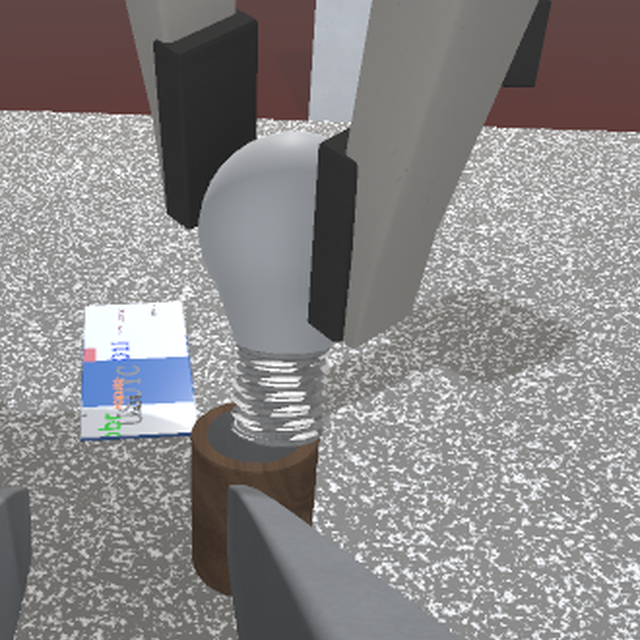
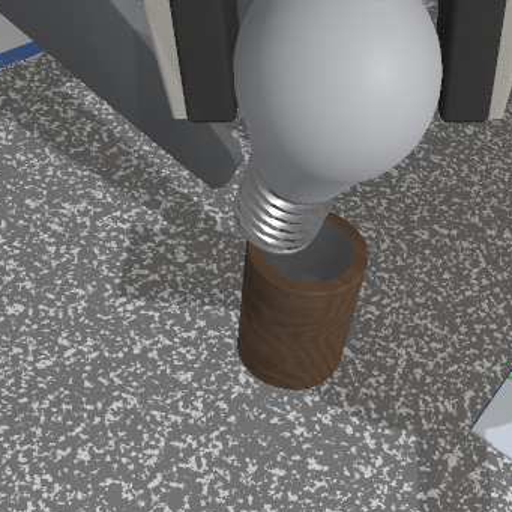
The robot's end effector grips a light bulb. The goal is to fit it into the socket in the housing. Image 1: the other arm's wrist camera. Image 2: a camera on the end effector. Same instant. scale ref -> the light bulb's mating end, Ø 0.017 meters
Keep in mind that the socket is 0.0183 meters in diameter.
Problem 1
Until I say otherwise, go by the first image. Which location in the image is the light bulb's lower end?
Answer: (276, 431)
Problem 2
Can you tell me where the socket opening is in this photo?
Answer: (254, 434)
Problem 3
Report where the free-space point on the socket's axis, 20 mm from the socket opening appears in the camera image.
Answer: (258, 342)
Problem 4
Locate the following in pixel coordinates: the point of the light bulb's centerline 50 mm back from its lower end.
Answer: (296, 140)
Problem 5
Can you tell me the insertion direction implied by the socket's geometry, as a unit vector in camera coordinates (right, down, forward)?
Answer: [0.03, 0.78, 0.62]
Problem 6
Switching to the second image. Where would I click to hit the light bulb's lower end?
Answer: (274, 218)
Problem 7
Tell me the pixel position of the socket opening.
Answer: (308, 247)
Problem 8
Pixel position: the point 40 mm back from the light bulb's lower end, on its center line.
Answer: (346, 56)
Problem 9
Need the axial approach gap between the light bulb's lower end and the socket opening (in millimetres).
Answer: 5 mm
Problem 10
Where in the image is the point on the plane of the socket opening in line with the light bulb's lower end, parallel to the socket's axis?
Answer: (272, 238)
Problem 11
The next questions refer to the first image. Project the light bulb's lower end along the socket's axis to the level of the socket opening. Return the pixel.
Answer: (275, 453)
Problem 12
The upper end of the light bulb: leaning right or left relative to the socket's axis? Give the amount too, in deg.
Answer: right, 1°
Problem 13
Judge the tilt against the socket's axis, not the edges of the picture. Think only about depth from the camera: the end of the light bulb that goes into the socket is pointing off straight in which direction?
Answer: Toward the camera
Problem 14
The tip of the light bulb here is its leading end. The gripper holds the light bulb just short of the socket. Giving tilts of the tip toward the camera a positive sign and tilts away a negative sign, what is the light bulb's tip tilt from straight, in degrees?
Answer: +14°
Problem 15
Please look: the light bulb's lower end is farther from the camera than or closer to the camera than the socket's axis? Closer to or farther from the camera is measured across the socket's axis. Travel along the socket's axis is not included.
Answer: closer
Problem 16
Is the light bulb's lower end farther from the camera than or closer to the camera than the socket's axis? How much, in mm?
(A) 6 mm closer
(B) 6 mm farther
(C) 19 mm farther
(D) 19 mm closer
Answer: A
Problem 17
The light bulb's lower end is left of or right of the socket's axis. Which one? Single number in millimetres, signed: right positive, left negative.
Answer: 4
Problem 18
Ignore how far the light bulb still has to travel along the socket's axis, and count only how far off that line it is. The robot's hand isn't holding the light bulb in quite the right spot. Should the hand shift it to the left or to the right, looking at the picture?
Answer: It should shift it to the left.
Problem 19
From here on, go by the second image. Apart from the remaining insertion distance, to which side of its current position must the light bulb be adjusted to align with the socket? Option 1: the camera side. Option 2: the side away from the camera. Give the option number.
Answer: 1
